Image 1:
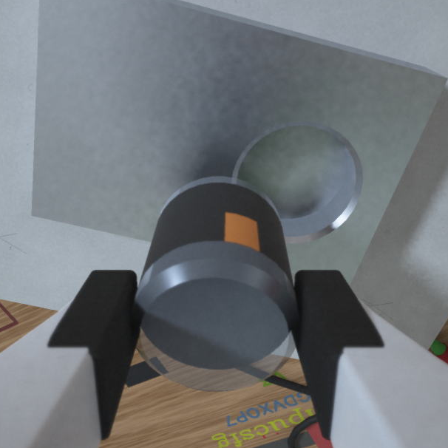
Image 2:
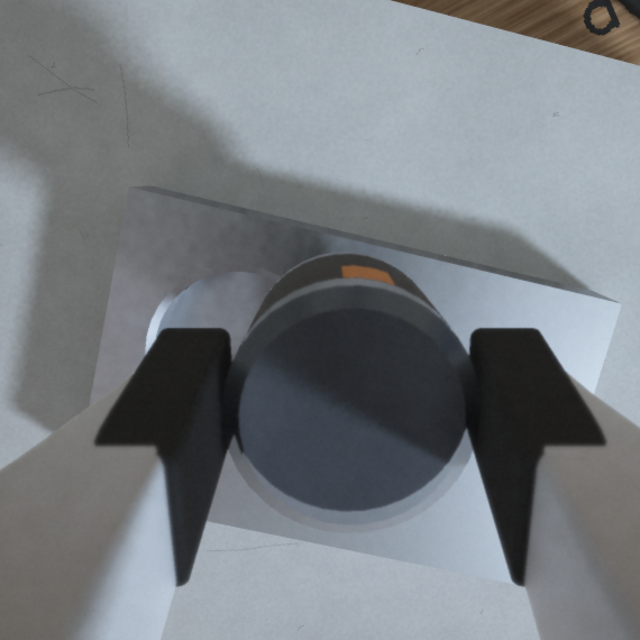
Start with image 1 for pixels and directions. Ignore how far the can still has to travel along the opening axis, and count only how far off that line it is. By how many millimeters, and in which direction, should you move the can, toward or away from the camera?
2.8 mm toward the camera
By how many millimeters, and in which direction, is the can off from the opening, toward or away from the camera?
2.8 mm away from the camera
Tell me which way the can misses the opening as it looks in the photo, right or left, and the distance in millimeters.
Left, 18.5 millimeters
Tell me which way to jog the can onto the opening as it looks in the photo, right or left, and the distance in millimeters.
Right, 18.5 millimeters
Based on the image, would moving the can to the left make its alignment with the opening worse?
Yes
